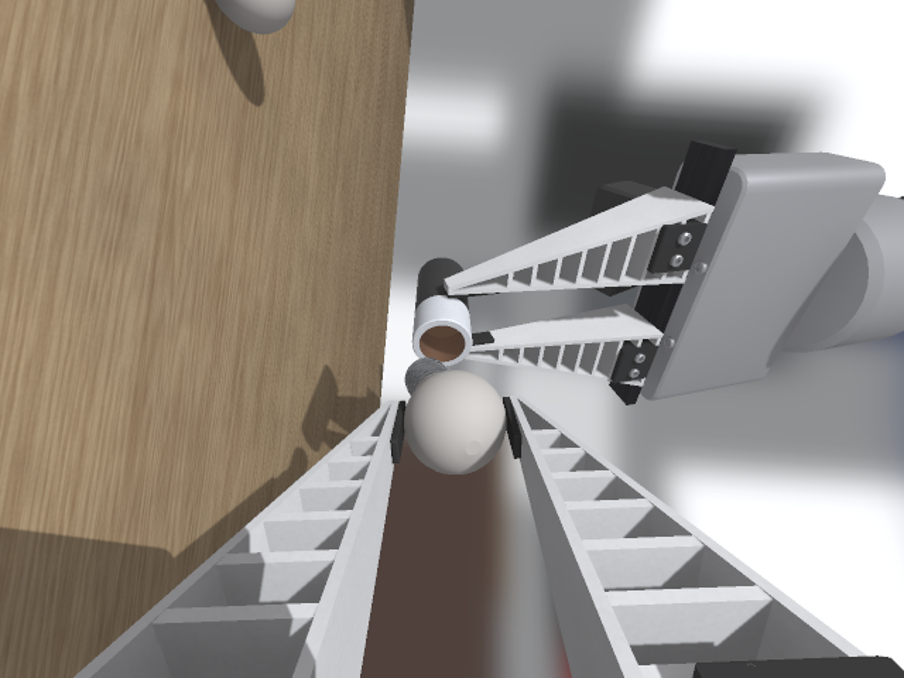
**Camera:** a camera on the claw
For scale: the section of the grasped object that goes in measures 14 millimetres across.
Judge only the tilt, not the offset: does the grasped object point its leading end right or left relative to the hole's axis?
Left

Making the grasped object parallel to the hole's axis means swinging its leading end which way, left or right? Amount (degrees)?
16° right

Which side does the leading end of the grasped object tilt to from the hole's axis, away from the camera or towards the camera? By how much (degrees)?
20° away

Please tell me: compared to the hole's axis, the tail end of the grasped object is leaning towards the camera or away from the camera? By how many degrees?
20° towards

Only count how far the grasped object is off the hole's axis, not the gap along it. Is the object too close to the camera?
No.

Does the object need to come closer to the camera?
Yes.
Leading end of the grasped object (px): [425, 376]
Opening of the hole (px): [442, 344]
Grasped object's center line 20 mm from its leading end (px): [443, 404]
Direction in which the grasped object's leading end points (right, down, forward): [-0.31, -0.29, 0.91]
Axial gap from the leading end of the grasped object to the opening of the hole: 10.9 mm
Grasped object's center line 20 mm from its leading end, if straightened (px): [423, 425]
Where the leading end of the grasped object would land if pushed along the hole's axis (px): [426, 355]
